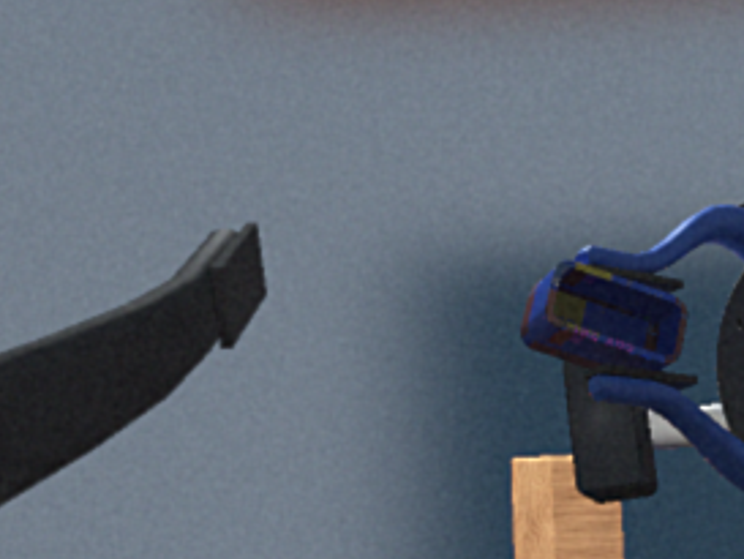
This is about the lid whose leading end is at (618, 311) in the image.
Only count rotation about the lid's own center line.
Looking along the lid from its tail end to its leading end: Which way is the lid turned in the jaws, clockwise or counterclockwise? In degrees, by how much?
Counterclockwise, 18°
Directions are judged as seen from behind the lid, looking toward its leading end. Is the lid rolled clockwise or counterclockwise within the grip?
Counterclockwise
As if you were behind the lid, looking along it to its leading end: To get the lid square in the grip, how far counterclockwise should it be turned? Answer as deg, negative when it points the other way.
-18
